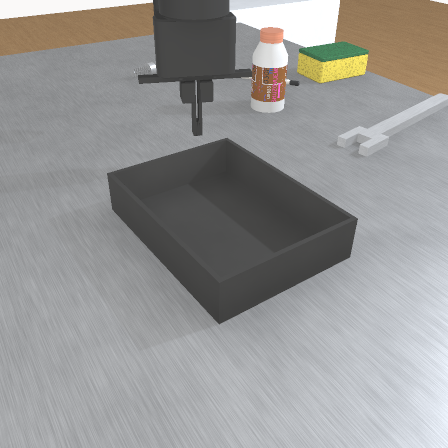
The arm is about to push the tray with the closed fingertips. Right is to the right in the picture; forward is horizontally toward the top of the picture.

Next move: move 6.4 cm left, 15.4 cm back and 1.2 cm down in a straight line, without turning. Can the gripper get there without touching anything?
No.
